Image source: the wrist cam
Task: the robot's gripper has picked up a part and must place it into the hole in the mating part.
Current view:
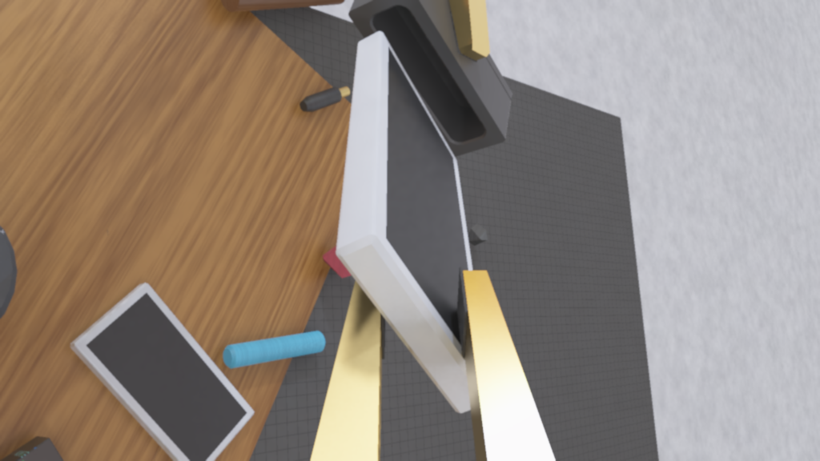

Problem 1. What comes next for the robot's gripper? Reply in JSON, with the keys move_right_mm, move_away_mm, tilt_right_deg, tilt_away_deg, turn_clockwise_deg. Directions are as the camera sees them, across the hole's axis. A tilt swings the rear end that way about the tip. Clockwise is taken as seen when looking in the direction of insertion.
{"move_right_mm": 5.2, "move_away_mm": -1.7, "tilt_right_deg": -8, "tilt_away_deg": 17, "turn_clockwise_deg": -2}
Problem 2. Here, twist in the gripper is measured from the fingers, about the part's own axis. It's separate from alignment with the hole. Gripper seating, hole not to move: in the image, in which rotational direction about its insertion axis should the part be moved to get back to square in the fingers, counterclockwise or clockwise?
Clockwise
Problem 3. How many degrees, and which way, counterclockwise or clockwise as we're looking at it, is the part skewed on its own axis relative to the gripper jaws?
29 degrees counterclockwise
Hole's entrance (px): (431, 80)
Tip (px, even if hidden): (409, 104)
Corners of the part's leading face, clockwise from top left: (362, 43), (379, 33), (452, 159), (436, 167)
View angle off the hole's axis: 39 degrees
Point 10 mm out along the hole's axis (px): (426, 98)
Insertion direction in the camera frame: [0.18, -0.76, 0.63]
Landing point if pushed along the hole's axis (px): (416, 80)
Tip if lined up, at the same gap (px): (424, 104)
